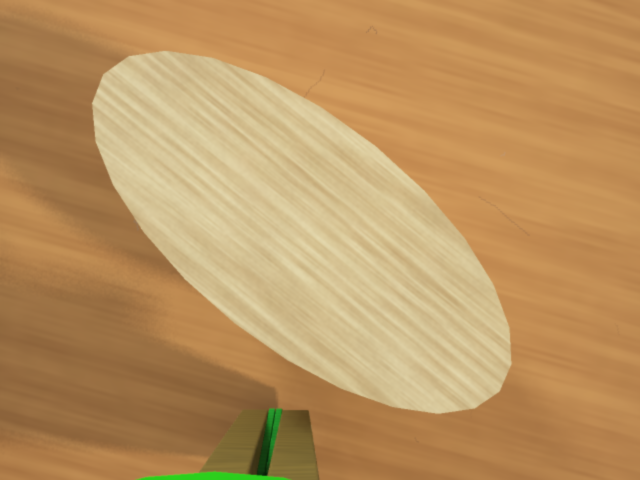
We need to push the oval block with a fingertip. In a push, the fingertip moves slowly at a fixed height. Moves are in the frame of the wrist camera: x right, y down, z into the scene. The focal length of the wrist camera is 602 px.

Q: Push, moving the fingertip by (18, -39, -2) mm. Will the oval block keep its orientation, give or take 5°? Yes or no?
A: No

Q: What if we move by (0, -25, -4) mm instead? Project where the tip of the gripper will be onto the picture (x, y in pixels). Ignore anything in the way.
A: (274, 337)

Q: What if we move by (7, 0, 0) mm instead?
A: (305, 441)

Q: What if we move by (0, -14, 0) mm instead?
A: (275, 384)

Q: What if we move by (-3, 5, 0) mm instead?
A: (264, 464)
